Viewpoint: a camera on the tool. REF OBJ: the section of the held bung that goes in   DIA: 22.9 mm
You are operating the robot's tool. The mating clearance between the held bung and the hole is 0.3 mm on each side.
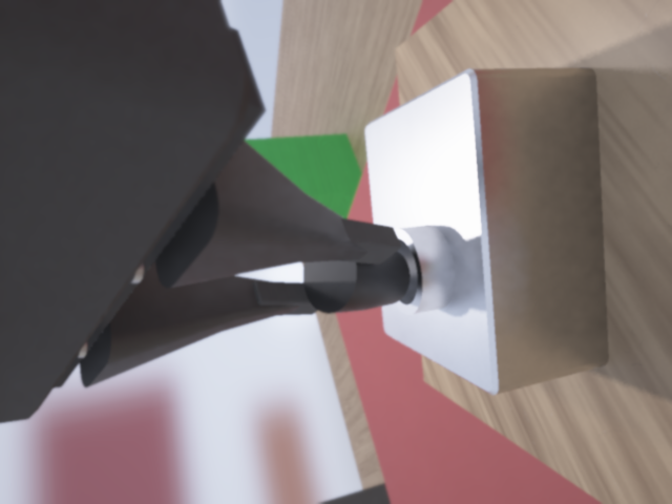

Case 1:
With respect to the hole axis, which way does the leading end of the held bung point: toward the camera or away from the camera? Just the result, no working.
Away
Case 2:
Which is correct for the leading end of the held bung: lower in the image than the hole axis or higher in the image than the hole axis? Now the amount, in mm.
Lower, 1.1 mm
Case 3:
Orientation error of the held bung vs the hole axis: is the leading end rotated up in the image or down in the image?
Down
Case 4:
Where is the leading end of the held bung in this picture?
(388, 276)
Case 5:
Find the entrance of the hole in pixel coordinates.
(401, 271)
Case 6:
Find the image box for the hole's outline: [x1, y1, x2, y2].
[387, 238, 417, 304]
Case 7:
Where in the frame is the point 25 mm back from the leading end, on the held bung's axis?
(335, 274)
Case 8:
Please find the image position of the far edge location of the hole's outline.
(388, 273)
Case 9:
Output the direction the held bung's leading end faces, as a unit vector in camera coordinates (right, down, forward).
[0.73, 0.07, 0.68]
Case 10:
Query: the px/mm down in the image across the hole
2.9
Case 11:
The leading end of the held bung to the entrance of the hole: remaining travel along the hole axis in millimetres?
4.7 mm
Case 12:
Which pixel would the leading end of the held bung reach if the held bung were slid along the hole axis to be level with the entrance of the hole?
(400, 274)
